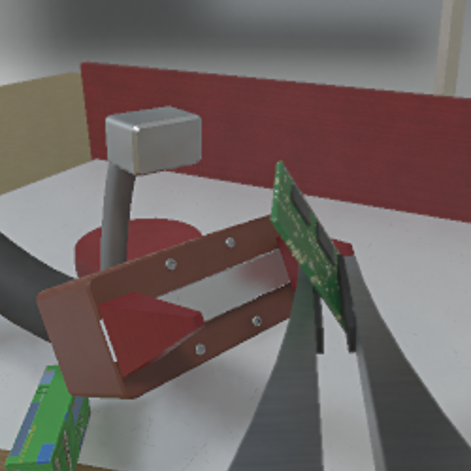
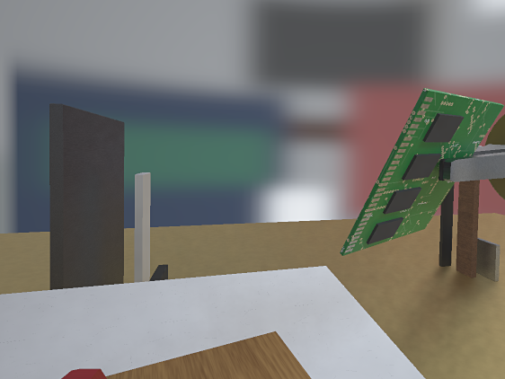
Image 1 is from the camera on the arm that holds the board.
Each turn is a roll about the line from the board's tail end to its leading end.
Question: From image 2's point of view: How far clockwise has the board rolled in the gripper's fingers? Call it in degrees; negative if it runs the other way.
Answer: 29

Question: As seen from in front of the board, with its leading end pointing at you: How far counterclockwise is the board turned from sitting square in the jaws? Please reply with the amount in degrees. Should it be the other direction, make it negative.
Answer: -29

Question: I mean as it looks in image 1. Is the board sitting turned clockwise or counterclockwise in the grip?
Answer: counterclockwise

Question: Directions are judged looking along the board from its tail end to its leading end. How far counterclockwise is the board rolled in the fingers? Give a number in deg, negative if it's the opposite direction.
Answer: 29
